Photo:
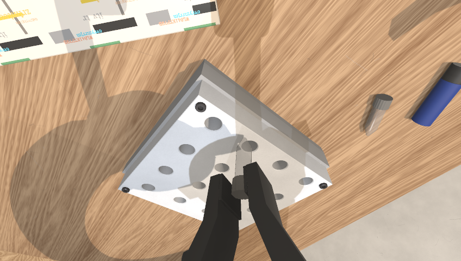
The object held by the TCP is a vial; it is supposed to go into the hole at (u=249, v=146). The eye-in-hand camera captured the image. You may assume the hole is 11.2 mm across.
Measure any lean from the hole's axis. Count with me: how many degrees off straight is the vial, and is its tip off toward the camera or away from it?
7 degrees, toward the camera.
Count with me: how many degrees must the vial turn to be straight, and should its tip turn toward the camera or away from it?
7 degrees, away from the camera.
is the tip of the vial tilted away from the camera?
no
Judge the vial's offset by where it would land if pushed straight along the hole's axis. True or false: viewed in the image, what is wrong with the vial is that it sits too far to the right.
False
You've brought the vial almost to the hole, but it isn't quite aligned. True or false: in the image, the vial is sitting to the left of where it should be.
True
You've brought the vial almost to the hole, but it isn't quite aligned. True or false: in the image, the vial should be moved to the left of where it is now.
False
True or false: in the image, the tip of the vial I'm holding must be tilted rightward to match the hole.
False
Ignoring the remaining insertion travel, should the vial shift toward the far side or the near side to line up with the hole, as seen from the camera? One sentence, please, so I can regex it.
It should shift toward the far side.
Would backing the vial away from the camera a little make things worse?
No
